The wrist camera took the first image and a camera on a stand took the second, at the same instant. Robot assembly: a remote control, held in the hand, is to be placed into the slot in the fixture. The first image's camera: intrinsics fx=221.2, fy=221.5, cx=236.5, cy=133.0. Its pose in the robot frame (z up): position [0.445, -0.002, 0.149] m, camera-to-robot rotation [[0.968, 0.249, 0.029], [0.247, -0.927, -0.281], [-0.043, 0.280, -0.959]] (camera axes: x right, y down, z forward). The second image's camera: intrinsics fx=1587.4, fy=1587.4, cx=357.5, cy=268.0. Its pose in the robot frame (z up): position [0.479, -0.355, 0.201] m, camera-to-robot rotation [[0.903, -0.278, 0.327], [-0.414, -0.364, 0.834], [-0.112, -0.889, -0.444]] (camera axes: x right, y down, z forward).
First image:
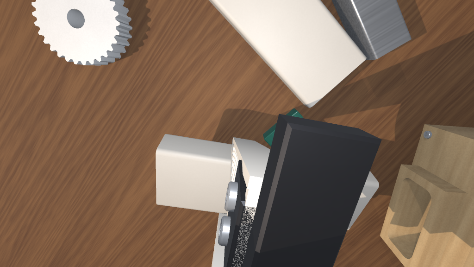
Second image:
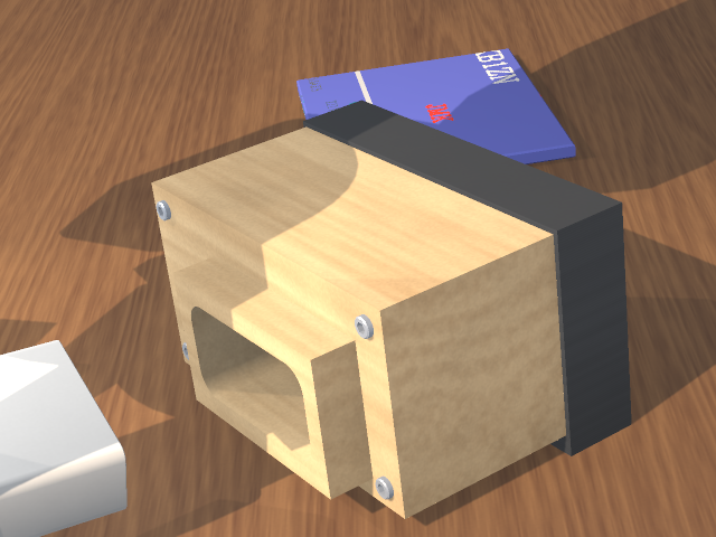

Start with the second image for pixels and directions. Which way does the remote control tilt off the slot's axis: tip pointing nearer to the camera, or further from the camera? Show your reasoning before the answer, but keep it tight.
If it were straight, the remote control would be seen about 73° from end-on
It's seen about 76° from end-on
Its tail end leans 76 - 73 = 3° further from the camera, so its tip points nearer to the camera
Final answer: nearer

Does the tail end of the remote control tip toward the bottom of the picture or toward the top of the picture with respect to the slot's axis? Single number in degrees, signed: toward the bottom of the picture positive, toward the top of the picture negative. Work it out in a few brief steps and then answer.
Tip at (91, 422)
10 mm back along its center line: (46, 435)
If it were straight, that would be at (49, 440)
The difference has a component of 5.8 px toward the top of the picture
At about 4.72 px/mm, that's 5.8 / 4.72 = 1.2 mm
Its tail end leans asin(1.2 / 10) = 7° that way, so its tip points toward the bottom of the picture
Final answer: -7

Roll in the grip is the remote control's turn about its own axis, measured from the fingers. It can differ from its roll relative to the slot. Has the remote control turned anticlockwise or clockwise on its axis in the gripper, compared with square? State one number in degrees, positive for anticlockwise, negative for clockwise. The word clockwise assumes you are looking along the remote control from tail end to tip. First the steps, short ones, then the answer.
Across its tip, its midline runs from (90, 391) to (92, 452)
Square in the fingers, that would run from (86, 385) to (96, 457)
So it's rolled about 15° clockwise
Final answer: -15

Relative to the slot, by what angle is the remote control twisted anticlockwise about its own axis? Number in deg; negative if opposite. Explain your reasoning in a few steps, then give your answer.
Across its tip, its midline runs from (90, 391) to (92, 452)
Matched to the slot, that would run from (86, 385) to (96, 457)
So it's rolled about 15° clockwise
Final answer: -15

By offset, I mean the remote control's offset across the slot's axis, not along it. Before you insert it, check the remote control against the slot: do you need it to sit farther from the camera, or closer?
Closer

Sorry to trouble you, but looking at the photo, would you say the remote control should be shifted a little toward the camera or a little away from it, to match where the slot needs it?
toward
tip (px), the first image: (356, 198)
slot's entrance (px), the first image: (406, 217)
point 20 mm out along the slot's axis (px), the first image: (374, 214)
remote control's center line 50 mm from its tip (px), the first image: (277, 186)
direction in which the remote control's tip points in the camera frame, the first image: [0.98, 0.16, 0.08]
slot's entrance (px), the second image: (248, 381)
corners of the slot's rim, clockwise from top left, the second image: (187, 299), (299, 373), (314, 469), (203, 389)
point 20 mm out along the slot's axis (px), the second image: (169, 416)
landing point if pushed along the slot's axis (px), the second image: (224, 364)
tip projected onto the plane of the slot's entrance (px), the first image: (411, 203)

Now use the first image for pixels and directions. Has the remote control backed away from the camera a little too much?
No
